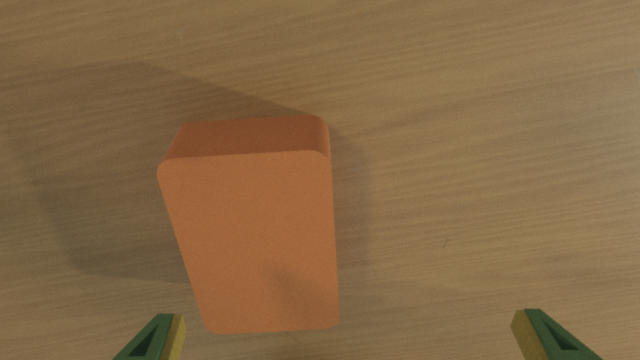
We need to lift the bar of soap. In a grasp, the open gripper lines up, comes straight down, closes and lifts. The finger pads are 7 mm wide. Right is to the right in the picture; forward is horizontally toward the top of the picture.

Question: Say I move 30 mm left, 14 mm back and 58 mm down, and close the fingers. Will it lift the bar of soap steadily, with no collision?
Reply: Yes

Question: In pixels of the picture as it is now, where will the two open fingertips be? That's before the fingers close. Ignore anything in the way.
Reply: [151, 227] and [376, 225]

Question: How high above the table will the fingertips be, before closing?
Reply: 8 mm

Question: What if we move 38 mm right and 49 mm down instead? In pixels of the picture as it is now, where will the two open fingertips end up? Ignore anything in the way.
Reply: [319, 211] and [563, 208]

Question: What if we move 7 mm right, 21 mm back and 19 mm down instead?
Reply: [229, 316] and [496, 313]

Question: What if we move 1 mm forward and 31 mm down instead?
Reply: [206, 244] and [477, 241]
